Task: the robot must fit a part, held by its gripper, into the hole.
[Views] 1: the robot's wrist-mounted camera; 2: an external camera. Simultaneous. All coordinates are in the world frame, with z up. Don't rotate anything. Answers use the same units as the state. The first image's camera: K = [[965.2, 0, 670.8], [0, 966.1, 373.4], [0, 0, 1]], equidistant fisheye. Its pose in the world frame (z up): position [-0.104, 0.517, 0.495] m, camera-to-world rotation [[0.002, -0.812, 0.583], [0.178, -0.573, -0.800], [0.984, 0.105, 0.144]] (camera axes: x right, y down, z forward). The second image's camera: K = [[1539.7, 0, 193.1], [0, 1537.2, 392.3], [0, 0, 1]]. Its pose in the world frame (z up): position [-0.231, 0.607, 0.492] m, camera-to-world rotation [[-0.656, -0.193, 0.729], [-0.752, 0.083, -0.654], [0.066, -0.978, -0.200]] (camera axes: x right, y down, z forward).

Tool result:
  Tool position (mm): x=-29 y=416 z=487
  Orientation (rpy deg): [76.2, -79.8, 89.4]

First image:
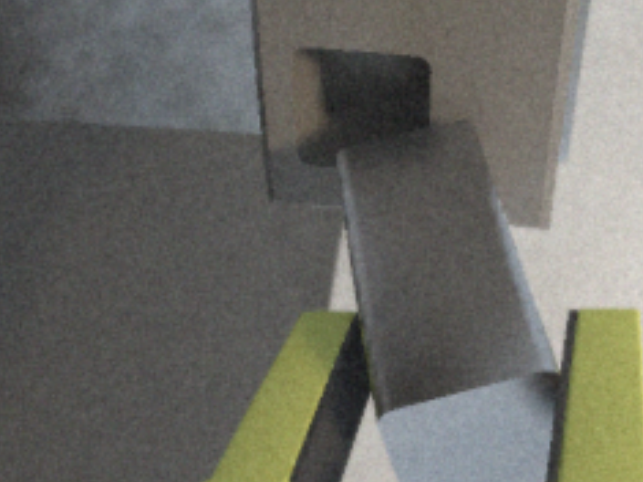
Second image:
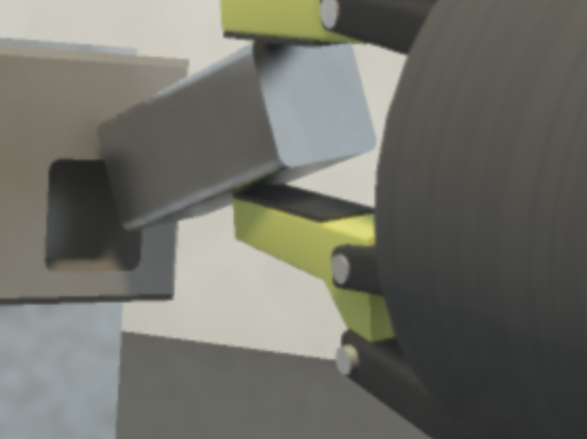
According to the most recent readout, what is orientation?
[76.2, -79.8, 89.4]
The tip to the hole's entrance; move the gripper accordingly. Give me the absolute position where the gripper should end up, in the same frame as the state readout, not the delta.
x=-22 y=425 z=477
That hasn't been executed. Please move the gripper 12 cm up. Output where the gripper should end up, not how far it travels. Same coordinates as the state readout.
x=-29 y=416 z=607
